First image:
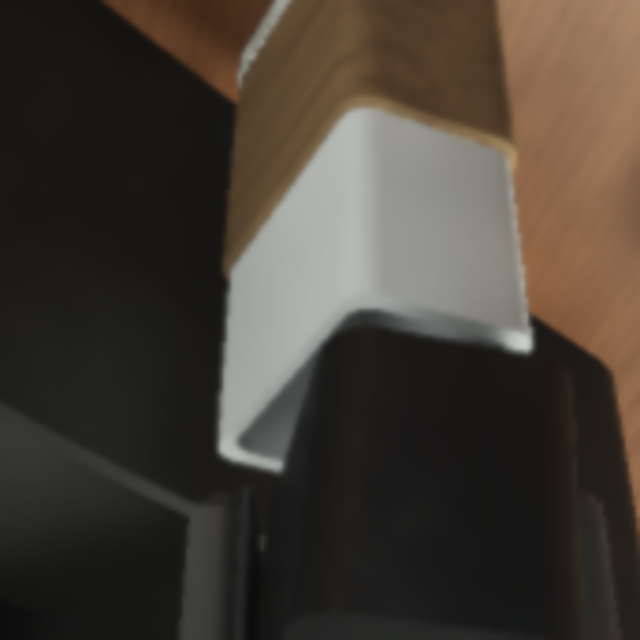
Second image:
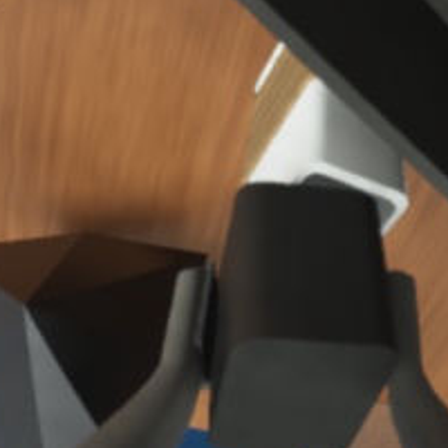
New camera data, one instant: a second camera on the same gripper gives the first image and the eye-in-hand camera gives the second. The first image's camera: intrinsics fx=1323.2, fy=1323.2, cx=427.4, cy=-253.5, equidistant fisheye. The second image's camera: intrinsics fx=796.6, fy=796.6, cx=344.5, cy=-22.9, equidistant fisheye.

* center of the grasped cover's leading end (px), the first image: (410, 450)
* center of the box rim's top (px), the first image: (366, 402)
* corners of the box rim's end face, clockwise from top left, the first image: (354, 287), (542, 337), (376, 493), (210, 453)
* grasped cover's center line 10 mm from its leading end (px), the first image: (404, 546)
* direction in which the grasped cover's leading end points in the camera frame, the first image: [0.04, -0.43, 0.90]
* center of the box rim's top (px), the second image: (315, 241)
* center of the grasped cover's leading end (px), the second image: (290, 257)
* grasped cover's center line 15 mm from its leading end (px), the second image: (293, 340)
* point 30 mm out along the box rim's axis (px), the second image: (308, 402)
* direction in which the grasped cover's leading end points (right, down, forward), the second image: [-0.07, -0.53, 0.85]
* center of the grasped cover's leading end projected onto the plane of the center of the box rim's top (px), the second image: (292, 236)
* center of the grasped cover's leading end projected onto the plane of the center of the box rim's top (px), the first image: (408, 407)
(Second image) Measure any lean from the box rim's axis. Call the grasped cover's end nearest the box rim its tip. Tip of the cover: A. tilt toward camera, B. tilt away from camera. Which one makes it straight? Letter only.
B
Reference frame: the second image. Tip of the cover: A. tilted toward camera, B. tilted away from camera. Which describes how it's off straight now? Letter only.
A
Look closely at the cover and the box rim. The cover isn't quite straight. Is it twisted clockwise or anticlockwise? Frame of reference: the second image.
anticlockwise
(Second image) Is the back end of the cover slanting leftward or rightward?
It slants rightward.
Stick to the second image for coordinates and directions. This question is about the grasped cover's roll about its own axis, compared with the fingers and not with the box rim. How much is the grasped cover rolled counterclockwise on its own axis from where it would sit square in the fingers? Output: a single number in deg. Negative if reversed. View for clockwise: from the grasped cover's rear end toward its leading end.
-13.4
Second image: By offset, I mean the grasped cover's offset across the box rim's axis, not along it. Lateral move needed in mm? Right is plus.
3.7 mm
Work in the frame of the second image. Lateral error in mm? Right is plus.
-3.7 mm
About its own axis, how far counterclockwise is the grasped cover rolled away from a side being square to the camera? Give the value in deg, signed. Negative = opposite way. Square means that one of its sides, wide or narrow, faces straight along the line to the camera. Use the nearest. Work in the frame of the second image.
-11.7
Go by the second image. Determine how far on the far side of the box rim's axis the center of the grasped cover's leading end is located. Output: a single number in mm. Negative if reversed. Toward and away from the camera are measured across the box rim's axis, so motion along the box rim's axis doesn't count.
-0.8
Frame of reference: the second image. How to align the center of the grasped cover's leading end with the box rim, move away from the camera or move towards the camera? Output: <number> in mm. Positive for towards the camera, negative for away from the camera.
-0.8
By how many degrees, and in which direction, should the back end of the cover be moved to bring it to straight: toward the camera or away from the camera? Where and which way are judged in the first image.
4.4°, away from the camera
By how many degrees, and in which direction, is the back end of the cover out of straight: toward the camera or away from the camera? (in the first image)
4.4°, toward the camera
